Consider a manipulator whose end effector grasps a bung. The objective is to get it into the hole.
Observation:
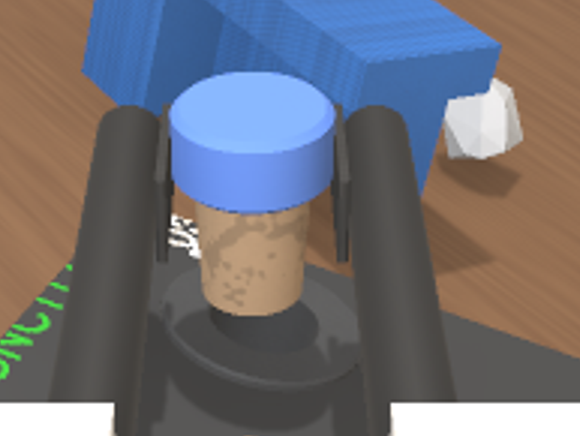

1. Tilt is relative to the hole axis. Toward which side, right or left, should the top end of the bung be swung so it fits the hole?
right
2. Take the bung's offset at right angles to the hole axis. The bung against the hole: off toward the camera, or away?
toward the camera
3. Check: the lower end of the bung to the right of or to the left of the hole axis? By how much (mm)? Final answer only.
left, 2.4 mm
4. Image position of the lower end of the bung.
(252, 286)
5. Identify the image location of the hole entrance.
(264, 318)
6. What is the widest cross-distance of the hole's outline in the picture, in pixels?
114 px
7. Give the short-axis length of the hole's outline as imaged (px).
63 px
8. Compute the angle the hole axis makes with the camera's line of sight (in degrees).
57 degrees
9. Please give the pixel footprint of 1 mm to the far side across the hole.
4.3
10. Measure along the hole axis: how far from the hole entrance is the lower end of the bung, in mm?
5.4 mm
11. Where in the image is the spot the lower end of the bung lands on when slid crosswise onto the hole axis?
(272, 283)
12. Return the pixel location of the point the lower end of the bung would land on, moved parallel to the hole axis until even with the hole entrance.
(244, 321)
